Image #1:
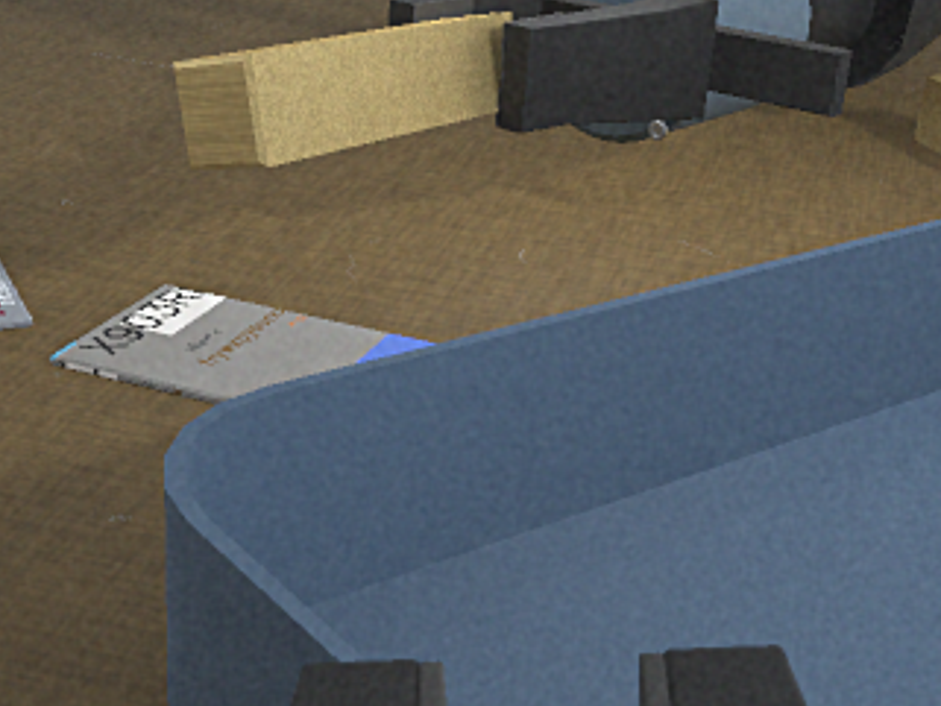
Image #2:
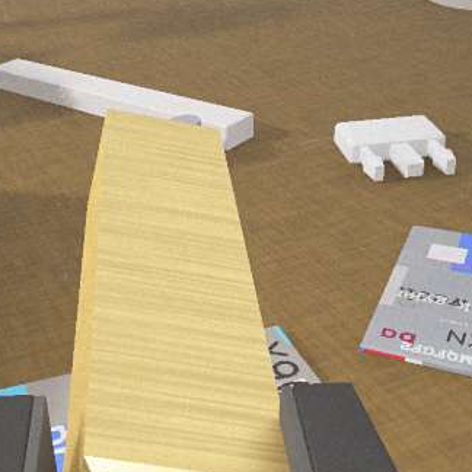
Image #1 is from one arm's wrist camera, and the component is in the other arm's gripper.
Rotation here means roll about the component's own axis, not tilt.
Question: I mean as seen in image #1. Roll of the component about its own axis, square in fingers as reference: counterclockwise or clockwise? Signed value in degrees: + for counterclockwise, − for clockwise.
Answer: 15
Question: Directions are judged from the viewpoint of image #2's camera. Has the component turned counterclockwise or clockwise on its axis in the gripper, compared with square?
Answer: Clockwise
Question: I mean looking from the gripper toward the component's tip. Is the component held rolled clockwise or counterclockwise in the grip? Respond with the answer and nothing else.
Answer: Clockwise
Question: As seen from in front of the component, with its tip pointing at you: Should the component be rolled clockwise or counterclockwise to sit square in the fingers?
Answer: Clockwise
